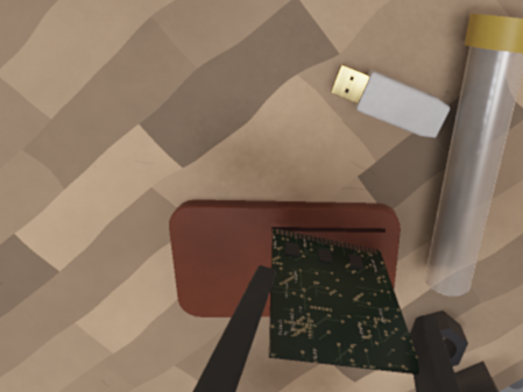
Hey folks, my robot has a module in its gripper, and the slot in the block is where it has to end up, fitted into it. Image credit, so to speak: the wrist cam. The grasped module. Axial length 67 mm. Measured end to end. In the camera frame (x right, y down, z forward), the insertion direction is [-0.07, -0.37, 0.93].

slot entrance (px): [329, 229]
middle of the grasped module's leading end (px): [328, 240]
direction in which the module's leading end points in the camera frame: [-0.17, -0.44, 0.88]
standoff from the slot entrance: 3.2 mm
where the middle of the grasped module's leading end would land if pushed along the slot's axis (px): [328, 237]
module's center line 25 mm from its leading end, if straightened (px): [328, 273]
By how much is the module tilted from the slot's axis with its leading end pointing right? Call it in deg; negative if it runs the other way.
-6
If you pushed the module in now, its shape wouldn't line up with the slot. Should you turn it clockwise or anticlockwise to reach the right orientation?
Turn it anticlockwise.
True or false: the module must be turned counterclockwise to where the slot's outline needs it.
True
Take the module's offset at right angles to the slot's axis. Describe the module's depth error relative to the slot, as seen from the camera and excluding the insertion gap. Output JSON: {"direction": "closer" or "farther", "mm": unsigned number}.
{"direction": "farther", "mm": 3.7}
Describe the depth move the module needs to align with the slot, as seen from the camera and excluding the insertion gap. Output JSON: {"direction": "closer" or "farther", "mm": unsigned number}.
{"direction": "closer", "mm": 3.7}
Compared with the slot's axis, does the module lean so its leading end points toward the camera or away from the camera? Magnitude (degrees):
toward, 5°
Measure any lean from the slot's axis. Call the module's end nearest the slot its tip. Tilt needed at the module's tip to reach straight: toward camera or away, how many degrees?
Away, 5°
